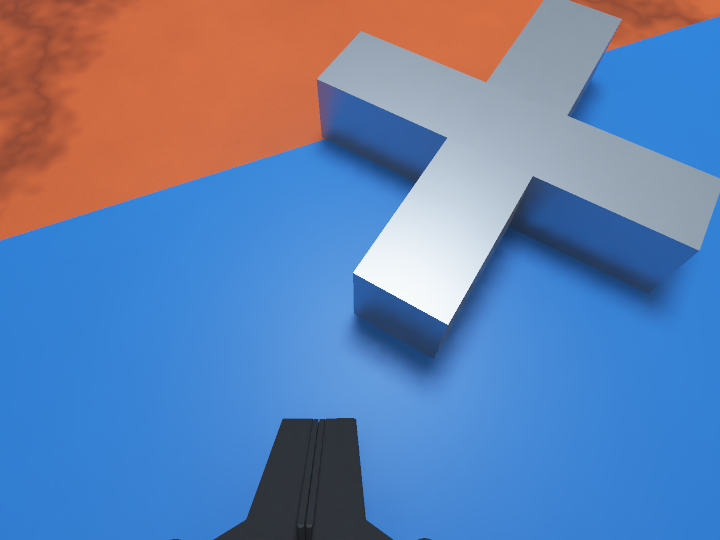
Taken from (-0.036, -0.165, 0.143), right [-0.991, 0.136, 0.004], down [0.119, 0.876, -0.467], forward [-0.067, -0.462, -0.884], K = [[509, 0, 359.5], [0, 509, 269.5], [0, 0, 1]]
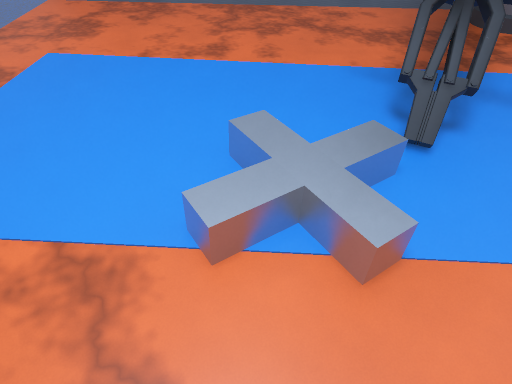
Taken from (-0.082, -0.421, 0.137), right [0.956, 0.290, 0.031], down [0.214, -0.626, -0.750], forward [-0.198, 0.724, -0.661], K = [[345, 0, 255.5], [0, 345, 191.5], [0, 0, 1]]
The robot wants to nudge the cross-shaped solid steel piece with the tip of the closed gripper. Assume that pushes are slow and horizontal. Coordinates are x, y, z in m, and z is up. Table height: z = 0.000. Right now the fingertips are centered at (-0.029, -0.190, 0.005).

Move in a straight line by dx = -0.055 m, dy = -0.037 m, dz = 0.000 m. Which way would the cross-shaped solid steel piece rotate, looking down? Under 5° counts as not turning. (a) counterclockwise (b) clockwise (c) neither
a
